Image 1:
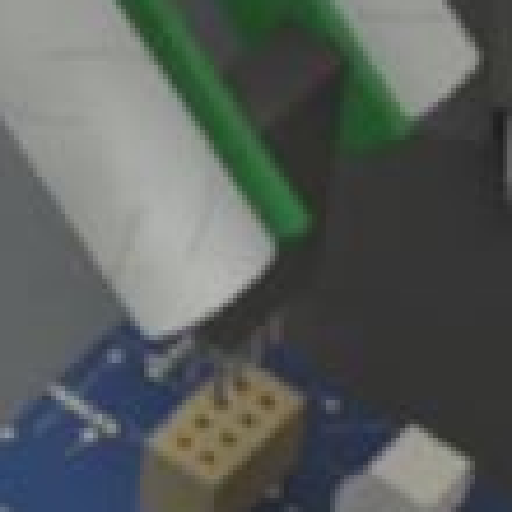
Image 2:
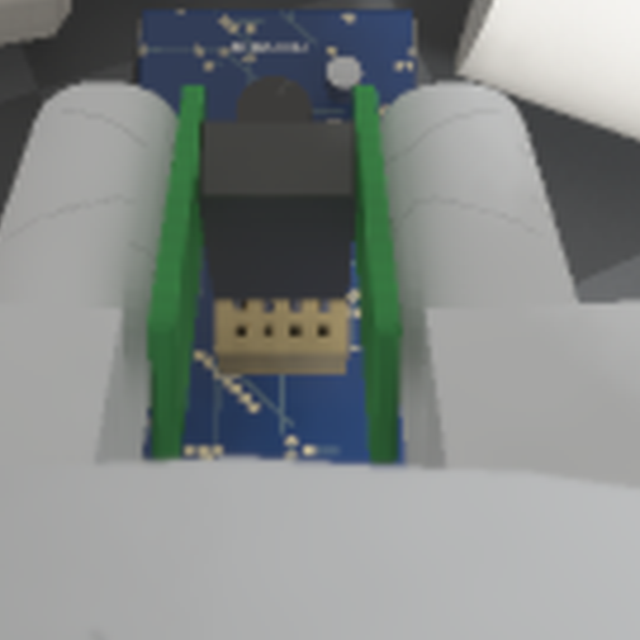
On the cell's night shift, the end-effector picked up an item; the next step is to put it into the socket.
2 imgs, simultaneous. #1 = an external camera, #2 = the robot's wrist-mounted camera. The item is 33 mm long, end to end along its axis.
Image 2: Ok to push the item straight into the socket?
Yes. It's lined up and straight, so guide it straight in.
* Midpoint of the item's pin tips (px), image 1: [233, 360]
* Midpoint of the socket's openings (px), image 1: [225, 420]
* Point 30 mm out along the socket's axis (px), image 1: [261, 169]
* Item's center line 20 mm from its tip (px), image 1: [258, 190]
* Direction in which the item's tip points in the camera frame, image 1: [-0.10, 0.72, 0.68]
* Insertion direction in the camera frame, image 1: [-0.10, 0.72, 0.69]
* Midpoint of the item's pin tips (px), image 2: [281, 294]
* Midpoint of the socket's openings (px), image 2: [282, 317]
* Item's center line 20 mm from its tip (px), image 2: [279, 221]
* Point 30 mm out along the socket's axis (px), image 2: [279, 210]
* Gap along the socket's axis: 8 mm
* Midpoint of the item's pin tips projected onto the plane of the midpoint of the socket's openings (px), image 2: [282, 317]
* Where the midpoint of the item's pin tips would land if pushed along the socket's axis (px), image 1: [225, 420]
